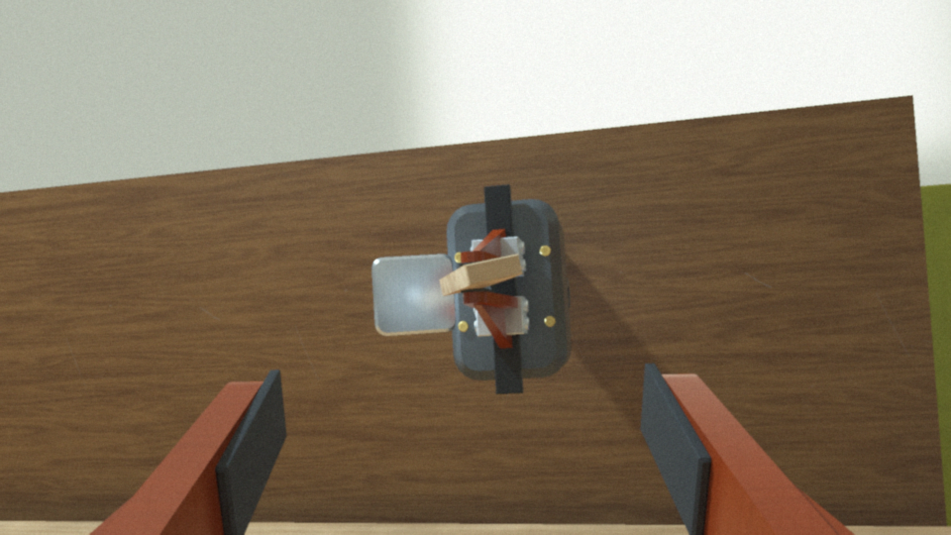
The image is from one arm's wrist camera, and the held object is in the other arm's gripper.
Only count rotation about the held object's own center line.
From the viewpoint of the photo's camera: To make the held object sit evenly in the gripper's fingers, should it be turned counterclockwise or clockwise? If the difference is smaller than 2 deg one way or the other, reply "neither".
Clockwise
